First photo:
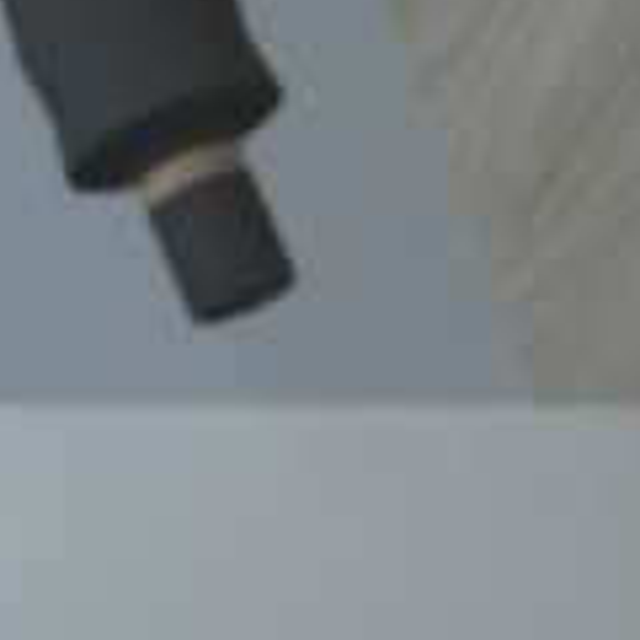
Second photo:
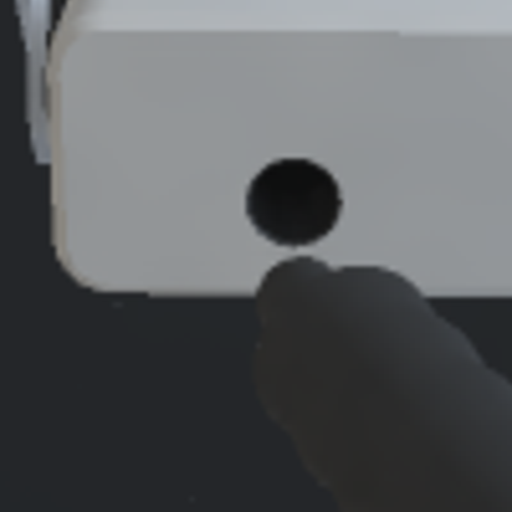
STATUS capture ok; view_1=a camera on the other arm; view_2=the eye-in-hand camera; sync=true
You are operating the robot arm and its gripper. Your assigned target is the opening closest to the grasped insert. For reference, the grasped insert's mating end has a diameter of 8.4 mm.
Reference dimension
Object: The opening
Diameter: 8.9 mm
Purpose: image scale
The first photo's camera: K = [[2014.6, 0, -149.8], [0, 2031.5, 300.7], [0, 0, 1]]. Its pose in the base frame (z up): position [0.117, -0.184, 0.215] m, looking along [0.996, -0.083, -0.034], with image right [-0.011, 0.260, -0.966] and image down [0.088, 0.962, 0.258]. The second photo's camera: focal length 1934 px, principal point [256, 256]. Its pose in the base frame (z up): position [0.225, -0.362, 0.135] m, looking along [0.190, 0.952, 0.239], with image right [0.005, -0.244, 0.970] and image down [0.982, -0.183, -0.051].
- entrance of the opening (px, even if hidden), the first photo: [270, 473]
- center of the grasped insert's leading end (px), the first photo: [245, 301]
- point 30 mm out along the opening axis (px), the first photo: [244, 71]
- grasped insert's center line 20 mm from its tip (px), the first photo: [142, 63]
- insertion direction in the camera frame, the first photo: [0.00, 0.95, -0.31]
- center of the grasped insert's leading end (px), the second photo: [295, 295]
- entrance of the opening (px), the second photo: [293, 202]
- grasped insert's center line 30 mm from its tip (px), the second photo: [418, 441]
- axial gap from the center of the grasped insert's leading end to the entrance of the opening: 13.6 mm
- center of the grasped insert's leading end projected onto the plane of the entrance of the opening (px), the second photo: [295, 238]
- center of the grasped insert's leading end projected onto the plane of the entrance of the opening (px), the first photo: [256, 485]

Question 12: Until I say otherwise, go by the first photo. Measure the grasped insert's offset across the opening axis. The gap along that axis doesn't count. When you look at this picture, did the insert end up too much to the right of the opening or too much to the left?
left

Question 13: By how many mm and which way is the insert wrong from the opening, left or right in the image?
1.0 mm left

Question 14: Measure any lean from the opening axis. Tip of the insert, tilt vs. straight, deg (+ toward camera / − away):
-4°

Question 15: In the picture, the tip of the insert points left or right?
right

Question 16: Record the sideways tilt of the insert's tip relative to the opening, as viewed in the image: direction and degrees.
Right, 19°

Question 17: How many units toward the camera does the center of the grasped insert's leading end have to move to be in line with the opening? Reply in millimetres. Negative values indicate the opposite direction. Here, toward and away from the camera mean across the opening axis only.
3.8

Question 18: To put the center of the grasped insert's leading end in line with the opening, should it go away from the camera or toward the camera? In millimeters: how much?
toward, 3.8 mm
